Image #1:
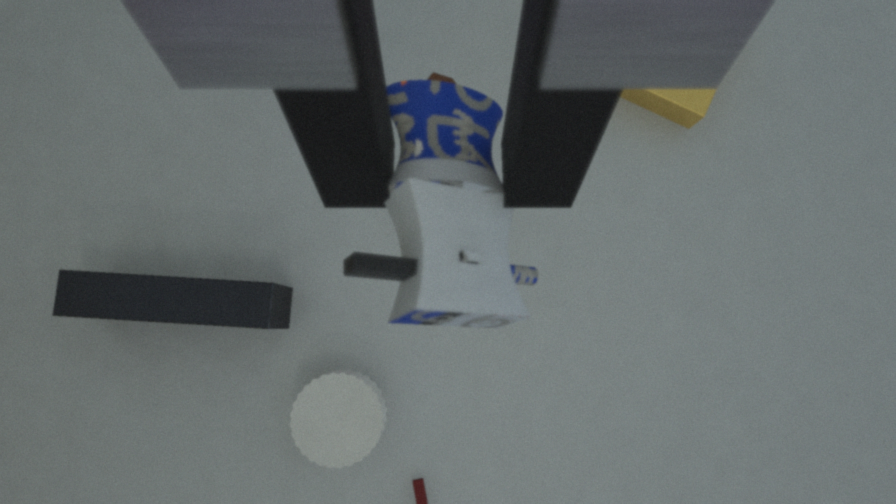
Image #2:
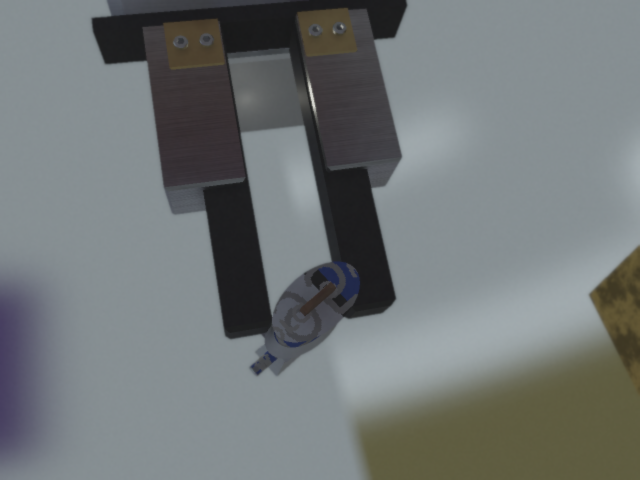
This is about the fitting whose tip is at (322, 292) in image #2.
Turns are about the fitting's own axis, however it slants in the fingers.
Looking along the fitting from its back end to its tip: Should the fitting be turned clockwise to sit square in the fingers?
no
